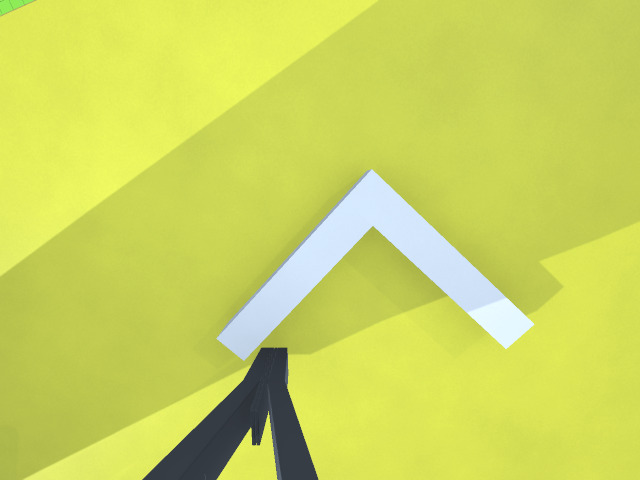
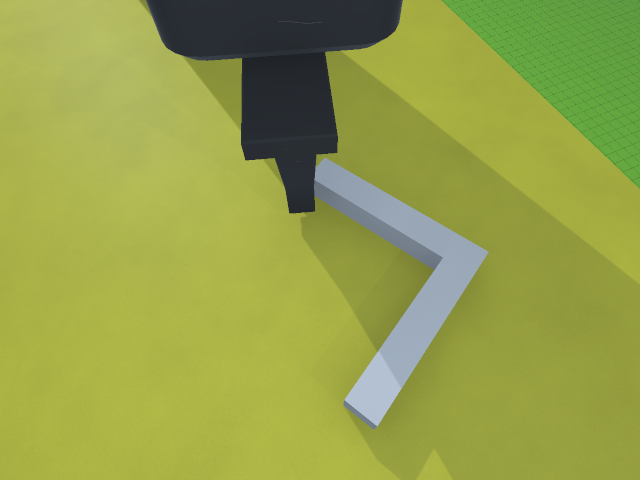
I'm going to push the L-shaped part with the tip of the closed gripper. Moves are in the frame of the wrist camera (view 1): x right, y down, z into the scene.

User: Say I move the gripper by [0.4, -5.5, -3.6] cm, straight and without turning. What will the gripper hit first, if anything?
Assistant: The L-shaped part

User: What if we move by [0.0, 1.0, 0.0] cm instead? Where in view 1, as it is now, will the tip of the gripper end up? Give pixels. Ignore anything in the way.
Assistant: [274, 384]
